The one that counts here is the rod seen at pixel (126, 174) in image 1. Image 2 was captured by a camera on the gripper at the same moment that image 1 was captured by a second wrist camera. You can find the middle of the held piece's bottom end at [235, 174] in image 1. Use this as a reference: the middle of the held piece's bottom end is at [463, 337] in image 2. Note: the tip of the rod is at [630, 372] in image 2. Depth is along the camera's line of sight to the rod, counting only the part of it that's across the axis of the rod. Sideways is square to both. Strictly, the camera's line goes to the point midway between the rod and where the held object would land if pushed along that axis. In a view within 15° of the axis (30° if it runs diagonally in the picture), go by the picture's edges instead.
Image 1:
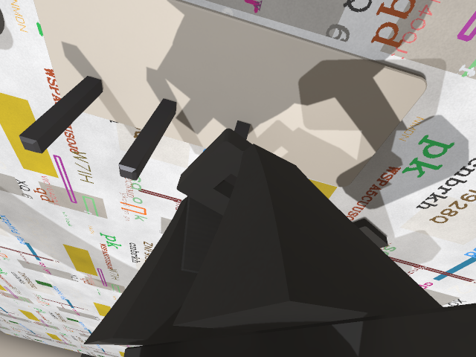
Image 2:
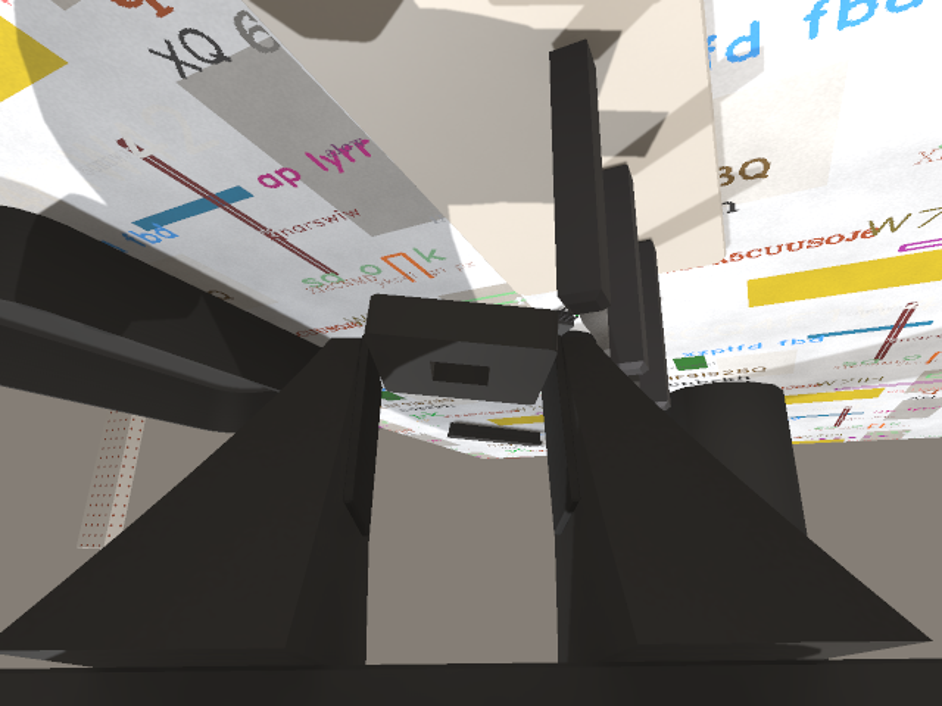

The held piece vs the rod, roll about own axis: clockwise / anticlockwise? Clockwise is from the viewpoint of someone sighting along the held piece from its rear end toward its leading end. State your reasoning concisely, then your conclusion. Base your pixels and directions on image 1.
Across its leading end, its midline runs from [201, 152] to [265, 193]
Matched to the rod, that would run from [195, 165] to [274, 183]
So it's rolled about 26° clockwise
=> Clockwise
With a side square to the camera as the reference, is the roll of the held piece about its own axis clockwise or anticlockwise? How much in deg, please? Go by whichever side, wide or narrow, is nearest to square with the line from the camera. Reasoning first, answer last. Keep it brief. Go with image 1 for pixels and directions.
Across its leading end, its midline runs from [201, 152] to [265, 193]
Square to the camera, that would run from [194, 169] to [276, 180]
So it's rolled about 33° clockwise
=> Clockwise, 33 deg
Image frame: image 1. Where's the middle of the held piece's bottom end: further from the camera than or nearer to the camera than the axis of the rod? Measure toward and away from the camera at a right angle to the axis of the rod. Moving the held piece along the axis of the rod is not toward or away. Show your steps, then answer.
Image 1: leading end at [235, 174], rod at [126, 174]
Image 2: leading end at [463, 337], rod at [630, 372]
Let g be the gap along the axis, d the offset away from image 1's camera, and s the offset to the right in image 1
s ≈ 33.7 mm
In image 1 it looks -16.7 mm out along the axis: 0.82 g + 0.57 d - 0.1 s = -16.7
In image 2 it looks -25.3 mm across the axis (right is positive): 1.0 d + 0.06 s = -25.3
Solving: g = 2.7 mm, d = -27.3 mm
=> Nearer
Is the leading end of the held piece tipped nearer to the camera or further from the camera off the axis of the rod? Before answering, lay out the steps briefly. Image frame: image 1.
Leading end at [235, 174]
10 mm back along its center line: [232, 197]
If it were straight, that would be at [229, 198]
The difference has a component of 1.3 px nearer to the camera
At about 2.19 px/mm, that's 1.3 / 2.19 = 0.6 mm
Its rear end leans asin(0.6 / 10) = 3° that way, so its leading end points further from the camera
=> Further
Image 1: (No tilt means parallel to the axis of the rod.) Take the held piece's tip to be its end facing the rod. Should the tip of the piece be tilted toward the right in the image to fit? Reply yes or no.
yes
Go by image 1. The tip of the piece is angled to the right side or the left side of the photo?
It is angled to the left side.
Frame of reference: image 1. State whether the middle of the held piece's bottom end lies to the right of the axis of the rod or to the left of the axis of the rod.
Right
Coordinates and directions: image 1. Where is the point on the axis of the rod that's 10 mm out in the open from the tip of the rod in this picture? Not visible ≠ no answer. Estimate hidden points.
[113, 194]
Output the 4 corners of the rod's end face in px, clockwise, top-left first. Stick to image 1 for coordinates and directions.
[120, 169], [131, 172], [132, 179], [121, 176]
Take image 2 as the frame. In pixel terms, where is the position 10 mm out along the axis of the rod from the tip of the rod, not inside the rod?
[634, 420]
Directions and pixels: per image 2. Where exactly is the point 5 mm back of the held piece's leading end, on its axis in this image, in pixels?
[460, 367]
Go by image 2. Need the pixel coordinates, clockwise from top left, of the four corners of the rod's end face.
[617, 370], [639, 368], [642, 373], [622, 376]
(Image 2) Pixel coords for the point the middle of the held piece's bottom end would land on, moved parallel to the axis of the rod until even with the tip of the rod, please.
[464, 322]
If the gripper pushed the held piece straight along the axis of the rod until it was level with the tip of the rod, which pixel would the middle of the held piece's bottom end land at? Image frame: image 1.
[236, 168]
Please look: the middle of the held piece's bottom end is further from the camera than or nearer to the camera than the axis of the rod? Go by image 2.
Nearer
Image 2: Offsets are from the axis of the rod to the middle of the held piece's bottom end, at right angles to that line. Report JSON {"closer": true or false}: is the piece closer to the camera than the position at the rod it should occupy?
{"closer": true}
